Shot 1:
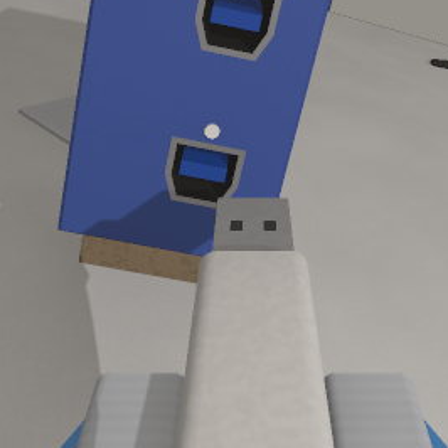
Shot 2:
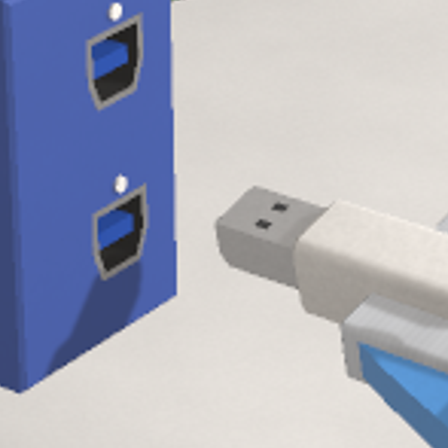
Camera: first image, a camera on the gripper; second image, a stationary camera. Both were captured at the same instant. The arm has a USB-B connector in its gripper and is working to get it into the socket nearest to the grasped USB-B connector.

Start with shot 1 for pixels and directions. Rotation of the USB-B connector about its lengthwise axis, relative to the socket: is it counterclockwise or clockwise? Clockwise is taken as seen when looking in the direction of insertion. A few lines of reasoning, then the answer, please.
Across its tip, its midline runs from (218, 224) to (287, 224)
Matched to the socket, that would run from (219, 218) to (286, 231)
So it's rolled about 12° counterclockwise
Answer: Counterclockwise

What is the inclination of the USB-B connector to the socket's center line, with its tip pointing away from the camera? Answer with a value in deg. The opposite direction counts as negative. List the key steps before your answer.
Tip at (253, 224)
20 mm back along its center line: (253, 363)
If it were straight, that would be at (253, 363)
The difference has a component of 0.0 px closer to the camera
At about 9.76 px/mm, that's 0.0 / 9.76 = 0.0 mm
Its tail end leans asin(0.0 / 20) = 0° that way
Answer: 0

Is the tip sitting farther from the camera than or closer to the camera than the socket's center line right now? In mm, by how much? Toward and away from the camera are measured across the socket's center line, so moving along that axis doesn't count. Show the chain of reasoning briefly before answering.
Shot 1: tip at (253, 224), socket at (202, 174)
Shot 2: tip at (236, 228), socket at (120, 234)
Let g be the gap along the axis, d the offset away from shot 1's camera, and s the offset to the right in shot 1
s ≈ 6.8 mm
In shot 1 it looks 4.8 mm out along the axis: 0.49 g + 0.87 d - 0.08 s = 4.8
In shot 2 it looks 12.8 mm out along the axis: 0.82 g + 0.37 d + 0.43 s = 12.8
Solving: g = 12.4 mm, d = -0.9 mm
Answer: 0.9 mm closer
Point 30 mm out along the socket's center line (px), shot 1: (174, 344)
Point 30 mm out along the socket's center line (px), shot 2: (326, 304)
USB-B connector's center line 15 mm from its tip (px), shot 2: (341, 262)
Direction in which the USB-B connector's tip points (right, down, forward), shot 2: [-0.80, -0.22, 0.55]
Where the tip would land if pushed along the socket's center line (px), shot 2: (154, 201)
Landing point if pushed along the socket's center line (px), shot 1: (252, 172)
